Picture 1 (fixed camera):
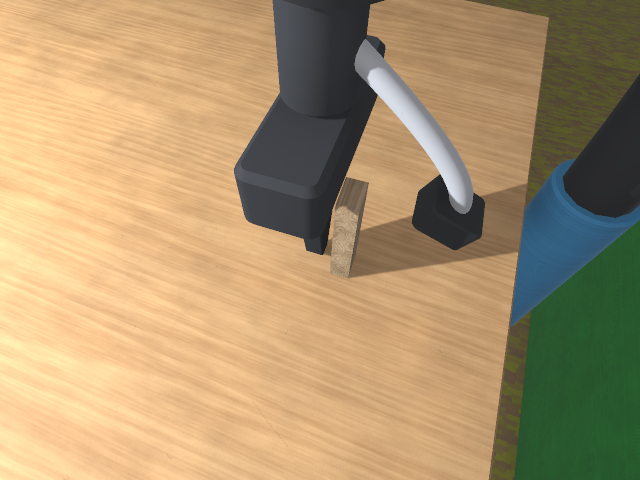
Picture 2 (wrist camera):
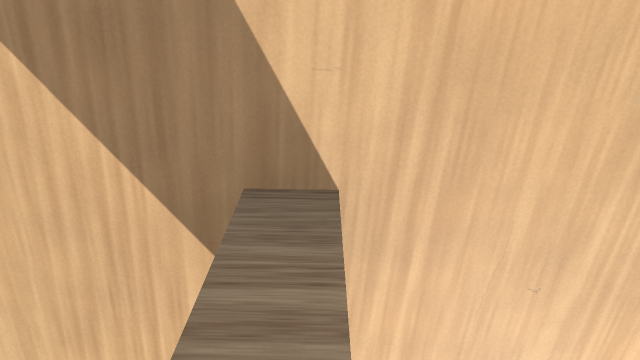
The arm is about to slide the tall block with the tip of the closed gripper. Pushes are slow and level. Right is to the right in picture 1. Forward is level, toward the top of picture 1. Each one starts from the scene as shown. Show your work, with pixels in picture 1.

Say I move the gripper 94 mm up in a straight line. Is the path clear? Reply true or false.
Path of the gripper's tip: [316, 247] to [318, 181]
Height above the table: 6 mm to 100 mm
Nothing is in the way.
Answer: true

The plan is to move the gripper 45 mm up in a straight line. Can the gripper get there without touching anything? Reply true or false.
Path of the gripper's tip: [316, 247] to [317, 220]
Height above the table: 6 mm to 51 mm
Nothing is in the way.
Answer: true

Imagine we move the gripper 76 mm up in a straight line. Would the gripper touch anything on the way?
Path of the gripper's tip: [316, 247] to [317, 197]
Height above the table: 6 mm to 82 mm
Nothing is in the way.
Answer: No
